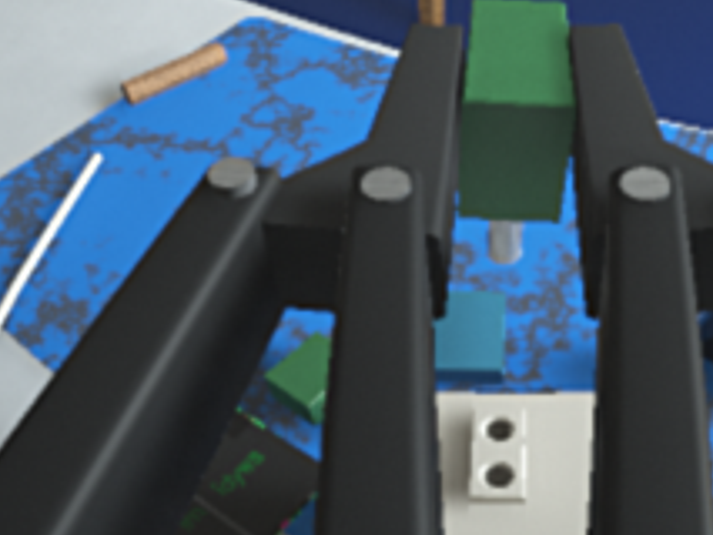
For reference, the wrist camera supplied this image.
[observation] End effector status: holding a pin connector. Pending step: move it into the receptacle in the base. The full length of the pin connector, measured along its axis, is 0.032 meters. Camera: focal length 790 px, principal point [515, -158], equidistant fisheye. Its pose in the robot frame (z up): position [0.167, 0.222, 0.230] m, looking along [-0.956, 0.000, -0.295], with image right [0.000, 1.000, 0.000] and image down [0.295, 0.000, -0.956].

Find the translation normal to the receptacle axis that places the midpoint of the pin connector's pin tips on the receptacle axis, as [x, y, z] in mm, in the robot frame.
[-0.3, -2.0, 0.0]
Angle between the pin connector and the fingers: 89.9°
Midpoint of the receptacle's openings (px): [497, 451]
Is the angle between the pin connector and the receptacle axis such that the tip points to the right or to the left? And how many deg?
Left, 3.9°
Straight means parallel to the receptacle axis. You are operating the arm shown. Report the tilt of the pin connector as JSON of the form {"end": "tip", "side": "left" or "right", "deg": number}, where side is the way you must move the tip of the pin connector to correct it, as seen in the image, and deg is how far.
{"end": "tip", "side": "right", "deg": 3.9}
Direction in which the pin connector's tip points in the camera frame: [-0.07, 0.95, 0.29]
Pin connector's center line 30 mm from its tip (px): [518, 59]
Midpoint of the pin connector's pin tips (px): [503, 224]
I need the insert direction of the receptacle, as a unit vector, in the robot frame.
[0.00, 0.00, -1.00]
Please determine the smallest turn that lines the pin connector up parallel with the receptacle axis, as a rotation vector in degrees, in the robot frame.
[4, 0, 0]
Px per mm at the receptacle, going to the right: 4.9
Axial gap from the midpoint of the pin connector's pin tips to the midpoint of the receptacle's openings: 72 mm
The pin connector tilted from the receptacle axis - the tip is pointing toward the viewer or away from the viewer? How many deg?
0.0°
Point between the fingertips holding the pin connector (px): [515, 66]
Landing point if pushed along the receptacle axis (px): [507, 452]
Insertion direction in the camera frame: [0.00, 0.96, 0.29]
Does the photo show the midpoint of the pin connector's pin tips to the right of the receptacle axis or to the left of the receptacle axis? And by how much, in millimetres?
Right, 2 mm
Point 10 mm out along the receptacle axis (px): [496, 429]
